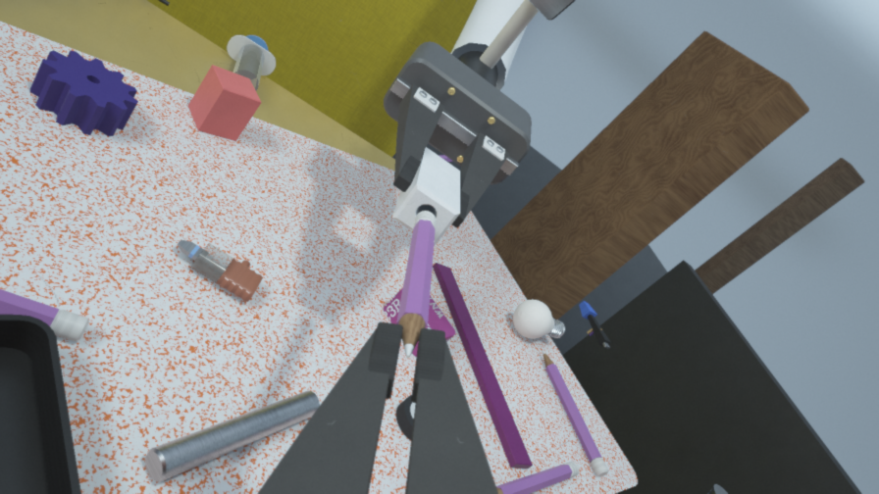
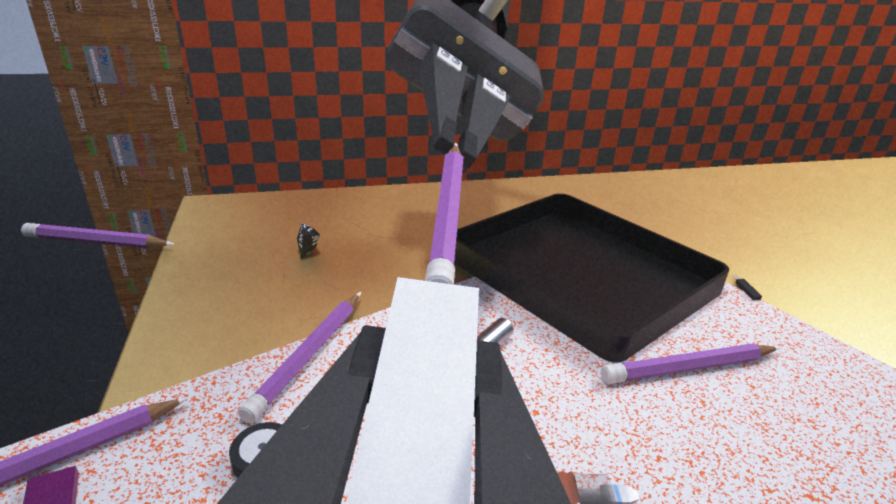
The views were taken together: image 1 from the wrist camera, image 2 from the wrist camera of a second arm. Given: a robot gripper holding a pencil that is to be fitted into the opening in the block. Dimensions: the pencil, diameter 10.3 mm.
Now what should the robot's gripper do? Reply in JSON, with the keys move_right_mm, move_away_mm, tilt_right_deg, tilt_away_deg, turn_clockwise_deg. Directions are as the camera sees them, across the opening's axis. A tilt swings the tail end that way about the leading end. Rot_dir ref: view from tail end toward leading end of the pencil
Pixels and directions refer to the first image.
{"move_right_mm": -0.1, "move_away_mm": 0.0, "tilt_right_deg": -1, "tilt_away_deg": 0, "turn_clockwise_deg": 0}

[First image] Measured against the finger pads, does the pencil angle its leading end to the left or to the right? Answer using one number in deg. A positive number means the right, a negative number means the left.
-1
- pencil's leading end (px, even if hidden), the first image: (425, 220)
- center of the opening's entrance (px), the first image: (426, 214)
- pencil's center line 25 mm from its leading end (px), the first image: (423, 239)
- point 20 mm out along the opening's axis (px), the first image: (423, 228)
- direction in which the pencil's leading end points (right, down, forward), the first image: [0.02, -0.40, 0.92]
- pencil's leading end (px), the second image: (438, 287)
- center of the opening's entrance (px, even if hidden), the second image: (436, 302)
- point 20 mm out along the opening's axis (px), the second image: (441, 267)
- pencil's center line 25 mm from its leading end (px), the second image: (443, 246)
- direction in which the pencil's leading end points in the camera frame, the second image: [-0.06, 0.59, -0.81]
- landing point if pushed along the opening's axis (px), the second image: (436, 302)
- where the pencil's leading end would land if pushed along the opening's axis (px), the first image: (426, 214)

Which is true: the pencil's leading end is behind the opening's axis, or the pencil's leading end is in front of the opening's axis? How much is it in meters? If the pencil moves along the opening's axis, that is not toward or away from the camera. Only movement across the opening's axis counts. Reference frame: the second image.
0.000 m

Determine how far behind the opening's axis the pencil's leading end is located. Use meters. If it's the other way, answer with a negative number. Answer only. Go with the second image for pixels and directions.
0.000

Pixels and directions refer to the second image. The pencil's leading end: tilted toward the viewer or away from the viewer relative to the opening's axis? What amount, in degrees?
0 degrees
